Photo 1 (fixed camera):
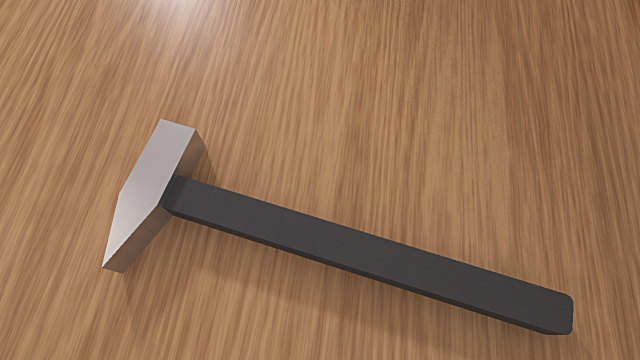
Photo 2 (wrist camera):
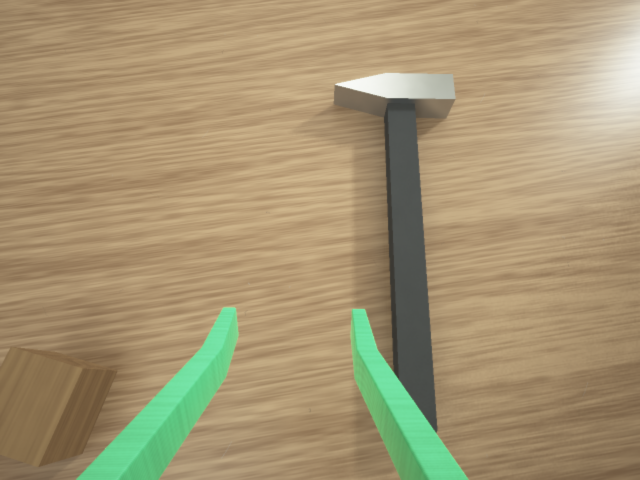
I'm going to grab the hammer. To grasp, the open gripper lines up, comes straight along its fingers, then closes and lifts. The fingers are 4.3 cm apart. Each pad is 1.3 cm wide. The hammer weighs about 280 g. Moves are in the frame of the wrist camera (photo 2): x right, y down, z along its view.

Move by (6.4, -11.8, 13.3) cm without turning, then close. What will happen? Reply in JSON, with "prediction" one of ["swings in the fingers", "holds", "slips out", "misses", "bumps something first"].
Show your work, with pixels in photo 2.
Open fingertips: (366, 117) and (426, 118)
Their height above the table: 1.2 cm
Way in: clear.
The fingers overlap it by 1.2 cm from their tips.
Width at the pads: 1.9 cm
Once gripped, the pads press on it head-on.
Weight: about 280 g
Center of mass: (403, 115)
The pads can hold that.
Answer: {"prediction": "holds"}

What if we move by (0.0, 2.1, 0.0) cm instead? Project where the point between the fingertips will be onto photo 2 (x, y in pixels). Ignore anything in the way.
(294, 379)

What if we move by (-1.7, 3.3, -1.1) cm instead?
(243, 423)

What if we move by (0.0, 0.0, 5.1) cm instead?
(301, 301)

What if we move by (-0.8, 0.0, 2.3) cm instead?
(279, 311)

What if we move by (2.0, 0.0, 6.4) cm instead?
(338, 298)

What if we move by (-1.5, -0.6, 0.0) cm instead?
(254, 307)

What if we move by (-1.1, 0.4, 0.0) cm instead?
(266, 334)
